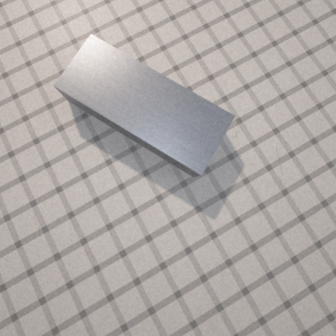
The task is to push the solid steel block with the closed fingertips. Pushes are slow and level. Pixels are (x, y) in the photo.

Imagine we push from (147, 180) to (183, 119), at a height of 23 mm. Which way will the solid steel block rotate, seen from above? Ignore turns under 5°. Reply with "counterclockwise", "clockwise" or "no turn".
counterclockwise
